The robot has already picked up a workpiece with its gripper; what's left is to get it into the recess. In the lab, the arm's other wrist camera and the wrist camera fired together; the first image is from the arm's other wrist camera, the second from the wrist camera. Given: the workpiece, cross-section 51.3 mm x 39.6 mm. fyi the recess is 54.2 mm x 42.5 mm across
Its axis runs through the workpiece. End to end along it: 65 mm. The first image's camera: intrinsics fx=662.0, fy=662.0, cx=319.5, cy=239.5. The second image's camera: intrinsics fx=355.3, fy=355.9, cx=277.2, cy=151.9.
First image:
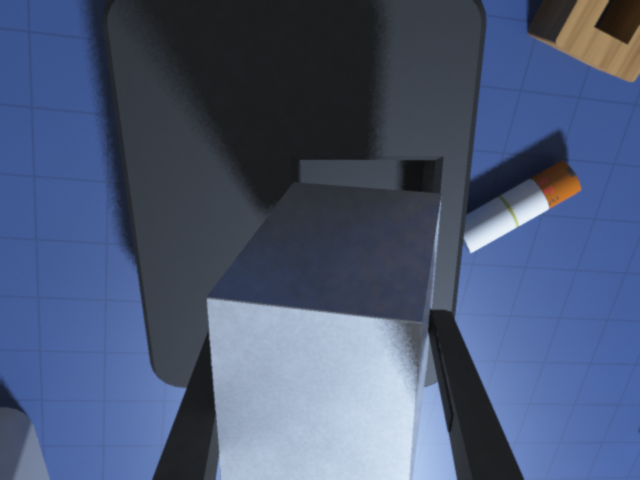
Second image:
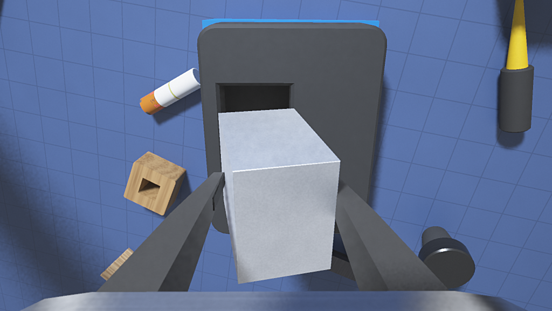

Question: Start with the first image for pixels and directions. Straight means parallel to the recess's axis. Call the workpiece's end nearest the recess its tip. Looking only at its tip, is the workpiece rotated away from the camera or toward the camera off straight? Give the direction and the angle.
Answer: Away from the camera, 4°
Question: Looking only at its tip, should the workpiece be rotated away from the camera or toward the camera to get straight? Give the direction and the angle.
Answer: Toward the camera, 4°
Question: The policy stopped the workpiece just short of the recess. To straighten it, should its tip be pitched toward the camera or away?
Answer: Its tip should be pitched toward the camera.
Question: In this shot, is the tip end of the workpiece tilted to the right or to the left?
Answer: It's tilted to the right.
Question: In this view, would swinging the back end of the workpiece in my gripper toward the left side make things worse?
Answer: Yes
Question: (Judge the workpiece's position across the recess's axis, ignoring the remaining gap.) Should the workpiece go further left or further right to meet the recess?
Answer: right
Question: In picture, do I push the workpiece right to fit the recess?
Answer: Yes
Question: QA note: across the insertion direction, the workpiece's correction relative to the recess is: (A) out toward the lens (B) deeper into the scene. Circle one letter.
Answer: B
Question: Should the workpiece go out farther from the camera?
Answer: Yes
